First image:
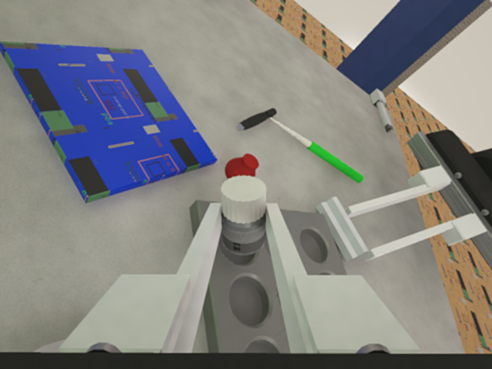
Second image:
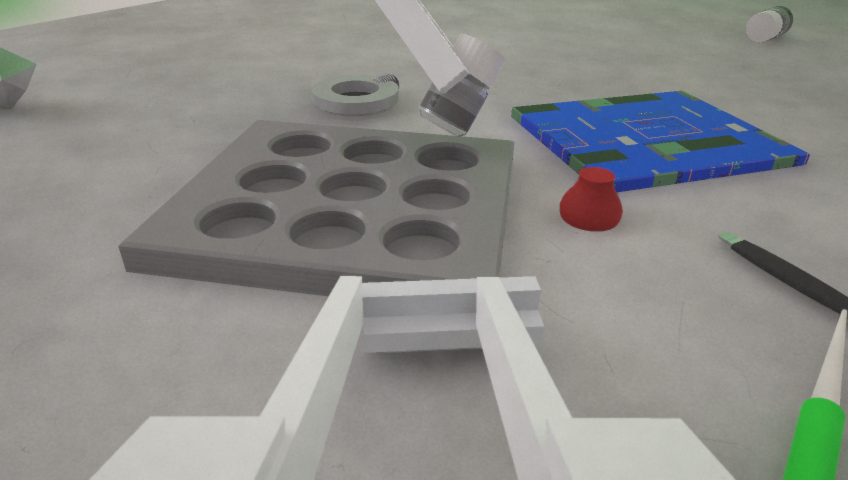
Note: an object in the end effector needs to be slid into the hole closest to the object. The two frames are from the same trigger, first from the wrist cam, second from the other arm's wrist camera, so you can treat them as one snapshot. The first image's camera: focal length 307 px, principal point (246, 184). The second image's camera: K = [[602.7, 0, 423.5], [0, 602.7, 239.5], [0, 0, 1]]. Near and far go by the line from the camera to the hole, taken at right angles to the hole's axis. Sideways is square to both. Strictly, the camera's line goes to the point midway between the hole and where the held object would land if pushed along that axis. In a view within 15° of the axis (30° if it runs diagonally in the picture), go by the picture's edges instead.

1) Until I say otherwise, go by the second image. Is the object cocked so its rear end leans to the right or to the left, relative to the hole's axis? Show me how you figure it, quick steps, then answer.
Leading end at (439, 126)
30 mm back along its center line: (478, 55)
If it were straight, that would be at (442, 47)
The difference has a component of 37.3 px to the right
At about 2.73 px/mm, that's 37.3 / 2.73 = 13.7 mm
Its rear end leans asin(13.7 / 30) = 27° that way, so its leading end points to the left
Final answer: Right
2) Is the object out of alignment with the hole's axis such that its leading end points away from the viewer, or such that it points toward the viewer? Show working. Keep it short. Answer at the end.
If it were straight, the object would be seen about 68° from end-on
It's seen about 92° from end-on
Its rear end leans 92 - 68 = 24° away from the viewer, so its leading end points toward the viewer
Final answer: Toward
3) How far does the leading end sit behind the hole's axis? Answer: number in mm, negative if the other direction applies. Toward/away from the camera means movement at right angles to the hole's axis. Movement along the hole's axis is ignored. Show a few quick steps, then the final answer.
The second image: leading end at (439, 126), hole at (448, 155)
The first image: leading end at (243, 242), hole at (239, 242)
Let g be the gap along the axis, d the offset away from the second image's camera, and s the offset to the right in the second image
s ≈ -3.7 mm
In the second image it looks 11.0 mm out along the axis: 0.91 g + 0.41 d = 11.0
In the first image it looks 1.8 mm out along the axis: 0.65 g - 0.69 d + 0.31 s = 1.8
Solving: g = 9.8 mm, d = 5.0 mm
Final answer: +5.0
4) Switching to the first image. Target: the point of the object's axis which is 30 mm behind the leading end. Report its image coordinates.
(243, 193)
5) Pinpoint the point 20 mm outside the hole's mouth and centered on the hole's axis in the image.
(260, 226)
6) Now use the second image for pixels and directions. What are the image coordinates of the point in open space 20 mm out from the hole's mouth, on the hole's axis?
(450, 105)
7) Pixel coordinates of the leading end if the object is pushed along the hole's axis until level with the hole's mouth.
(438, 150)
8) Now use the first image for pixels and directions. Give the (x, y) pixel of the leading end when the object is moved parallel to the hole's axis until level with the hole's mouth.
(233, 249)
